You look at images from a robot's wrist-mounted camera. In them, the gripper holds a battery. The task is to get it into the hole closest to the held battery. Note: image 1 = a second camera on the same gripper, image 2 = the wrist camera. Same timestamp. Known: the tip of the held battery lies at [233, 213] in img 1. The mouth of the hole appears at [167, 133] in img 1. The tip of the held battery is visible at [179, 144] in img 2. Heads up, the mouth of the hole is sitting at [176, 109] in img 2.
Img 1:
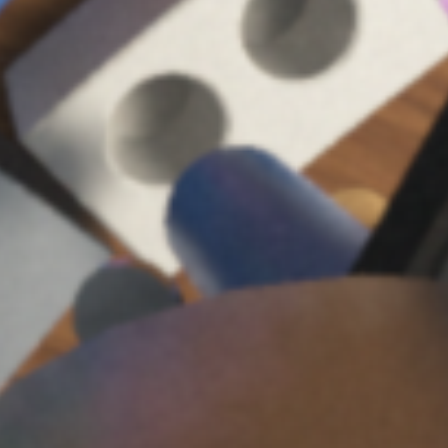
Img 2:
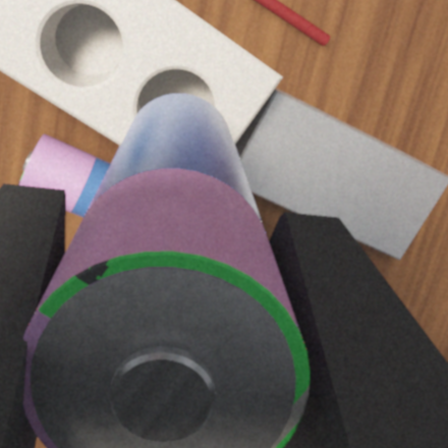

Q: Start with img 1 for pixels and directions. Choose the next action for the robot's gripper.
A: Tilt the battery's rear end 2 degrees left and 5 degrees toward the bottom of the picture, pivoting on its tip. Move the battery 1 mm left and 2 mm toward the bottom of the picture. Then guide it straight in.
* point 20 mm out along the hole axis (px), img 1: [194, 174]
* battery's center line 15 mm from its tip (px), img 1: [268, 251]
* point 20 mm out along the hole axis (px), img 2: [181, 124]
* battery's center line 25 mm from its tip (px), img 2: [176, 184]
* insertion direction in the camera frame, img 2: [-0.08, -0.27, 0.96]
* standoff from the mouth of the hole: 40 mm
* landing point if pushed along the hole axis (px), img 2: [168, 107]
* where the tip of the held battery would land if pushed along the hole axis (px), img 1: [172, 122]
